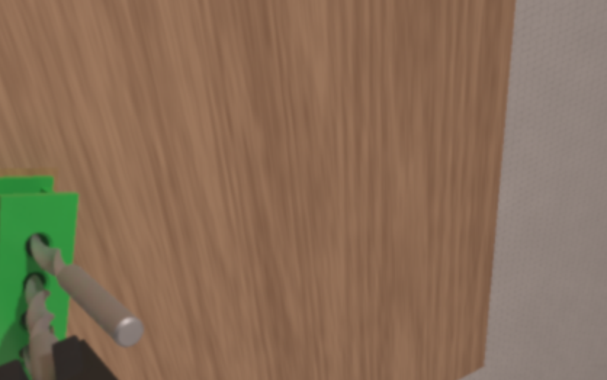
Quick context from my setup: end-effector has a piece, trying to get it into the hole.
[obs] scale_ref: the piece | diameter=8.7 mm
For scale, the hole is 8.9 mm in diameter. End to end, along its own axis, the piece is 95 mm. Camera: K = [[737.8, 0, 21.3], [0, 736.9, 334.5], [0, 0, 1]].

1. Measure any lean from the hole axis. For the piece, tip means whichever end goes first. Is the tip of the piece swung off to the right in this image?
Yes.

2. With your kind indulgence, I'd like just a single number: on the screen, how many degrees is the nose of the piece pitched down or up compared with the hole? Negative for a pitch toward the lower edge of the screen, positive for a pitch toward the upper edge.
-4°
